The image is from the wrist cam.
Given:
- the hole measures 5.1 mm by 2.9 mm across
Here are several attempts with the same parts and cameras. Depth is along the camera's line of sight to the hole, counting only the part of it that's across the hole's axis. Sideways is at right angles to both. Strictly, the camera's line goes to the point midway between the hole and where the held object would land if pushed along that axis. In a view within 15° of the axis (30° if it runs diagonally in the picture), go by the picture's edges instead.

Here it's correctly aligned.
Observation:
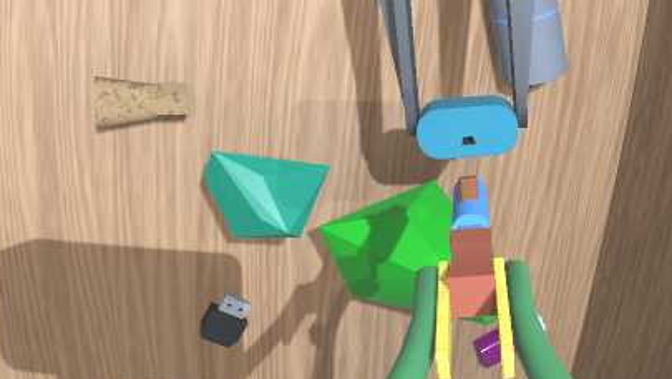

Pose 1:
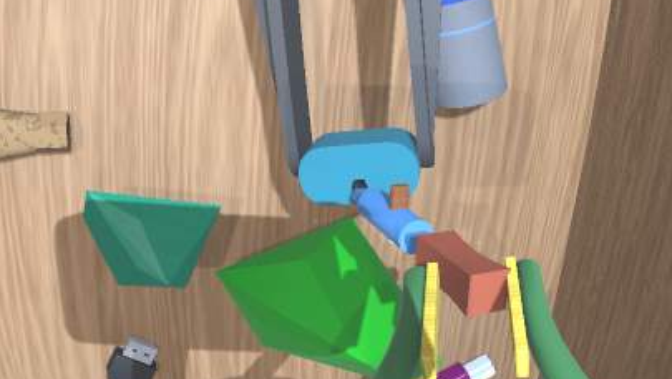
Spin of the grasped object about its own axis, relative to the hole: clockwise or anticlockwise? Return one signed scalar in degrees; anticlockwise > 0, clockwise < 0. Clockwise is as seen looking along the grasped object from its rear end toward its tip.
-11
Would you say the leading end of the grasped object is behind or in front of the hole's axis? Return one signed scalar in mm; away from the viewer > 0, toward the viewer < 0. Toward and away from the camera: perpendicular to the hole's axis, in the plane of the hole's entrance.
0.6
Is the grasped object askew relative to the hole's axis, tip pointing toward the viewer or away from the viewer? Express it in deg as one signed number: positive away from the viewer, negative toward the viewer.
14
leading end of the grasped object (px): x=359, y=192
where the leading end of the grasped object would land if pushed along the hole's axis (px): x=361, y=187
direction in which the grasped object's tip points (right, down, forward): [-0.51, -0.25, 0.82]

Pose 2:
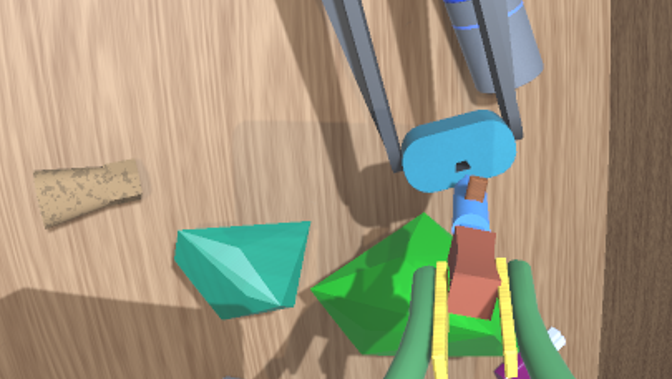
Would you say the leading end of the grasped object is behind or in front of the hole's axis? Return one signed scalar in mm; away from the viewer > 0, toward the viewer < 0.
1.0
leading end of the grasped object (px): x=469, y=179
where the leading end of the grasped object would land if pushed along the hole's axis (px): x=465, y=168
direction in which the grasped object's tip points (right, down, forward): [0.00, -0.31, 0.95]

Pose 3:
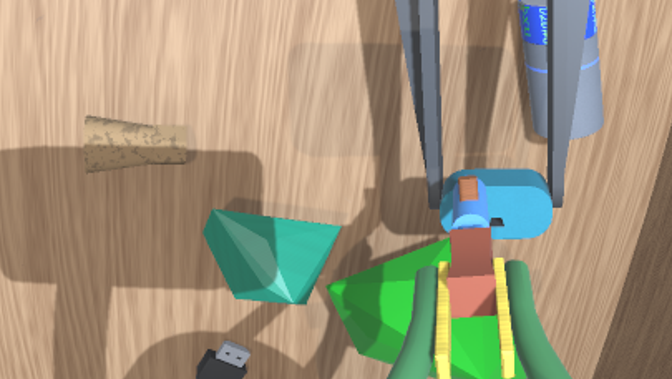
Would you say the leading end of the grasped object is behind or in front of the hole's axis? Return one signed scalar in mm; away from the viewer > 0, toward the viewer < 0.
-18.1
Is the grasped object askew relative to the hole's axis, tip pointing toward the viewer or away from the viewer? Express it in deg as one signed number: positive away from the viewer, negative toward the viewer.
1
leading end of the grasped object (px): x=469, y=179
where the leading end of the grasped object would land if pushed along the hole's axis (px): x=470, y=169
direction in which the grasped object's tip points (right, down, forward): [0.00, -0.31, 0.95]
